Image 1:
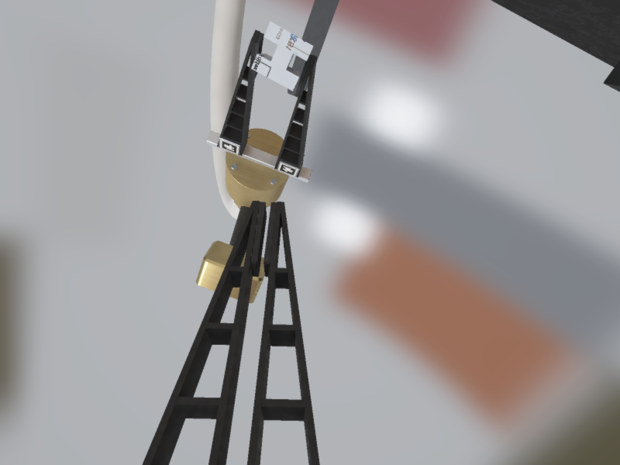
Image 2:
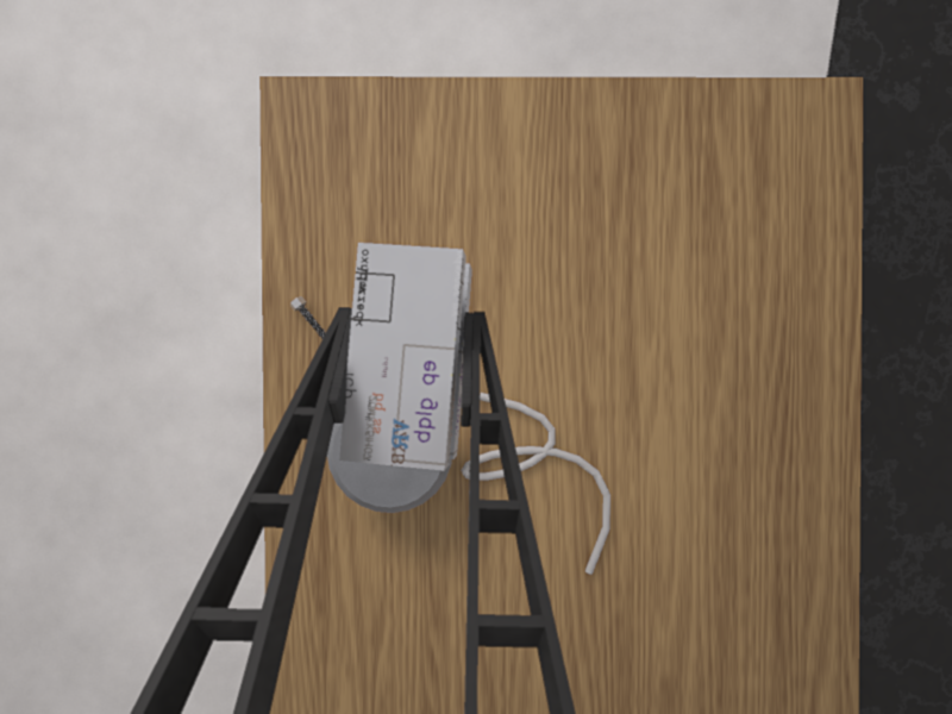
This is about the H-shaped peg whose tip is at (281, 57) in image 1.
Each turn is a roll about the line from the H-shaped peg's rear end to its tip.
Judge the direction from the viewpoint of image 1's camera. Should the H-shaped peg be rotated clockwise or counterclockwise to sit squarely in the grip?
counterclockwise
